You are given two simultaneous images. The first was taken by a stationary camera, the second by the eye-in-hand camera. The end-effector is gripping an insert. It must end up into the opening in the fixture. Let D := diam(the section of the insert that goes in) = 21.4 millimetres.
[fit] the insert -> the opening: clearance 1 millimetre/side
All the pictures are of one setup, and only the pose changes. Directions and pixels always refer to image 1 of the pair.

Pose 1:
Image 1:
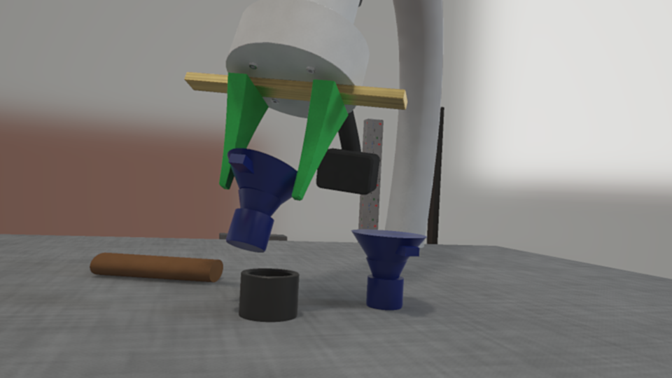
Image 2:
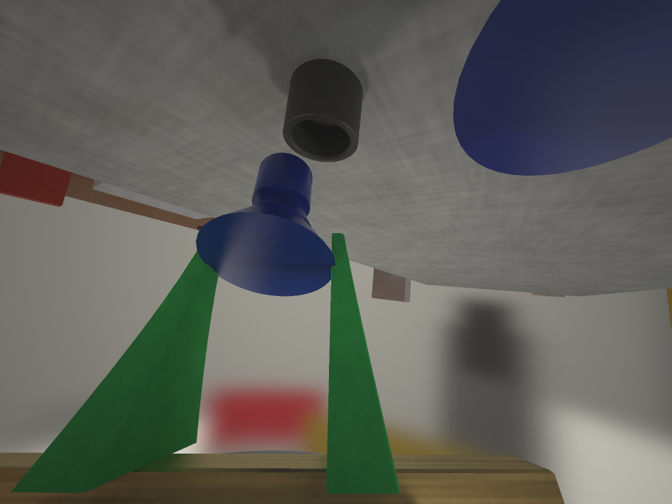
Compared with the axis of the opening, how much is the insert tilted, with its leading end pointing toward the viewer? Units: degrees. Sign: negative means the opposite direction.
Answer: 17
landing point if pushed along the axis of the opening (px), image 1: [244, 271]

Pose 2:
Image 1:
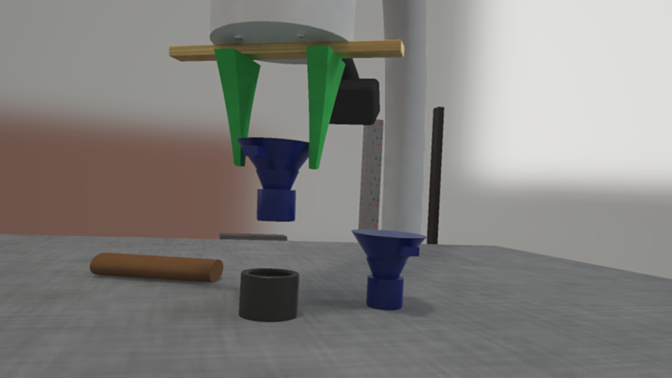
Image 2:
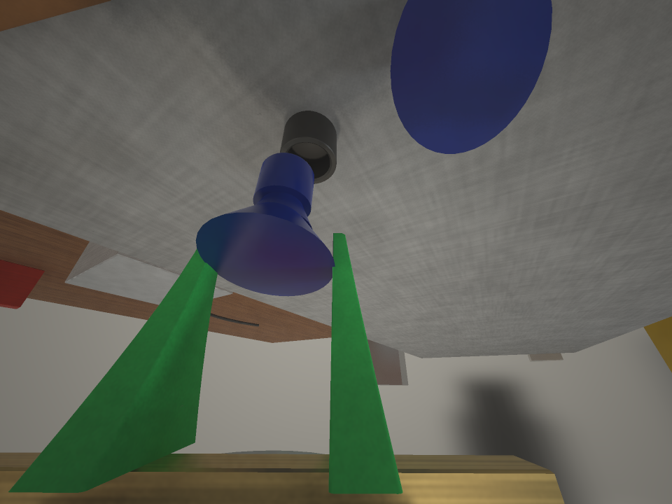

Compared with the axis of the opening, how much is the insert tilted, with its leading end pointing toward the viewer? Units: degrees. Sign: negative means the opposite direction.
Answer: 0

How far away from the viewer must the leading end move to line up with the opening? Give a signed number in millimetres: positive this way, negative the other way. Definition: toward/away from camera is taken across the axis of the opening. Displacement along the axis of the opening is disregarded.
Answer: -17.1
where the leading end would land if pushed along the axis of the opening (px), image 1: [273, 267]

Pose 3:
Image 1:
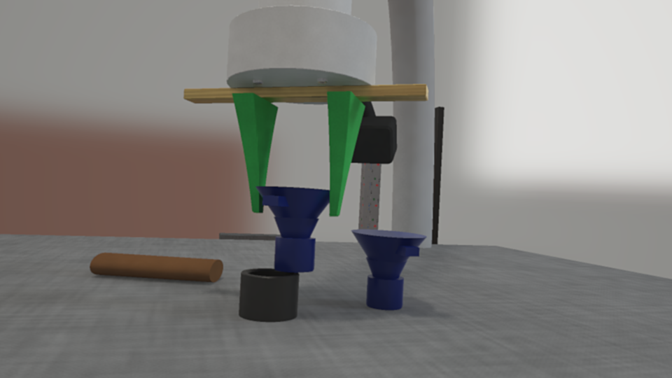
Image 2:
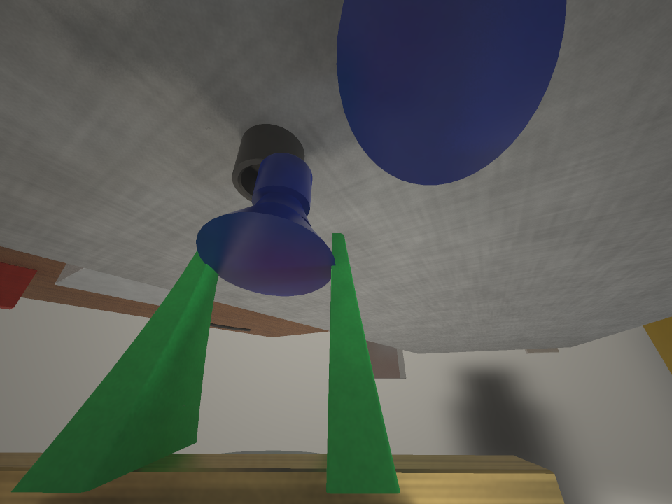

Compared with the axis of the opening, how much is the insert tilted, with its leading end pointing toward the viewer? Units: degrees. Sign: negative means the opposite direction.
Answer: 2

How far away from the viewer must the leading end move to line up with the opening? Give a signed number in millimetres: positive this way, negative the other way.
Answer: -4.7
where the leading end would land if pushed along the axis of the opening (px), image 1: [294, 271]

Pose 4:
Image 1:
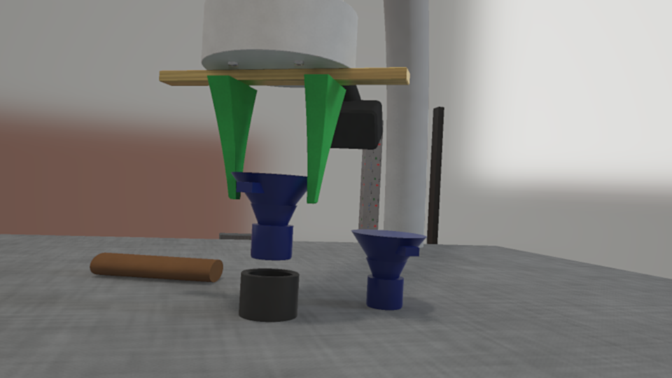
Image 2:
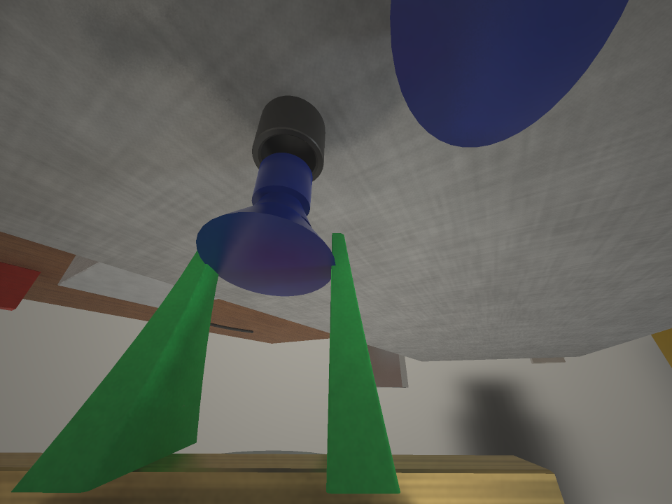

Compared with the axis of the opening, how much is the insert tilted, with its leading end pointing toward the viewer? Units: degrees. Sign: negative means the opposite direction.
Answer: 0

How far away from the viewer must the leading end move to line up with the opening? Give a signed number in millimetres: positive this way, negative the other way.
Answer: 0.0
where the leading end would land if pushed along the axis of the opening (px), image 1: [270, 272]

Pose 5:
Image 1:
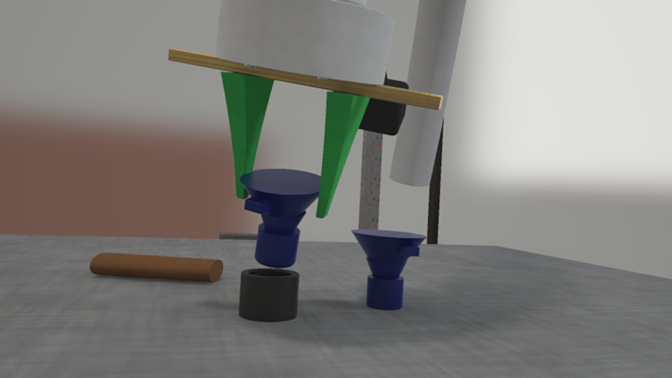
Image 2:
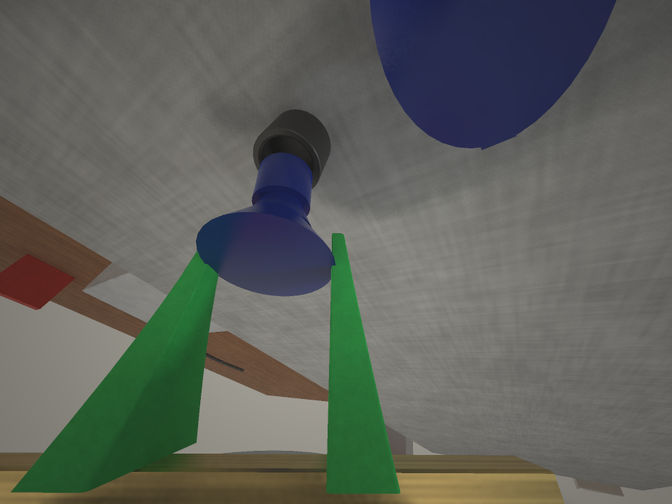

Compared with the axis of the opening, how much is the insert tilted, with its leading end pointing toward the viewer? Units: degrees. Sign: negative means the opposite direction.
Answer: -15

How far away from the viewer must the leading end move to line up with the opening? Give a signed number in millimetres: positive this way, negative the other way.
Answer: 0.8
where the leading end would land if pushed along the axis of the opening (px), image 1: [274, 272]

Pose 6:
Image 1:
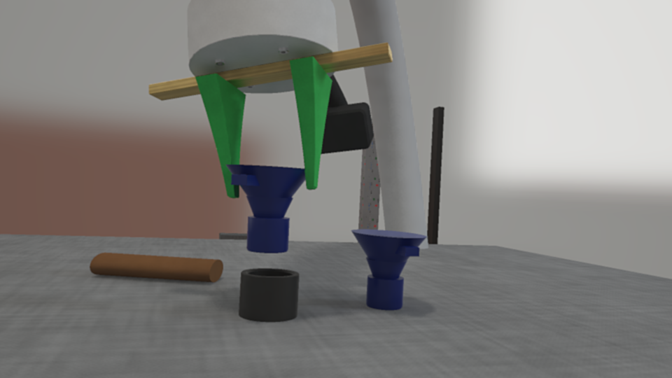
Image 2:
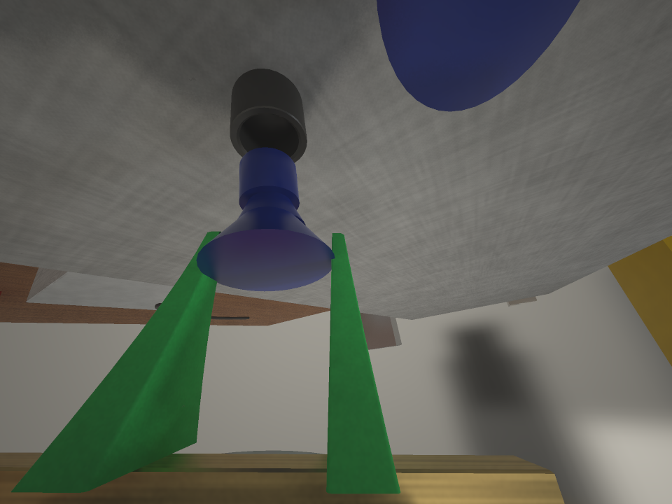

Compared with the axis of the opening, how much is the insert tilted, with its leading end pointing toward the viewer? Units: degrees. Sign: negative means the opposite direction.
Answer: -1

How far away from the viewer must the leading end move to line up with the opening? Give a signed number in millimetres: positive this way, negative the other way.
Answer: 1.3
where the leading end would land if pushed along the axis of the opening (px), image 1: [266, 272]
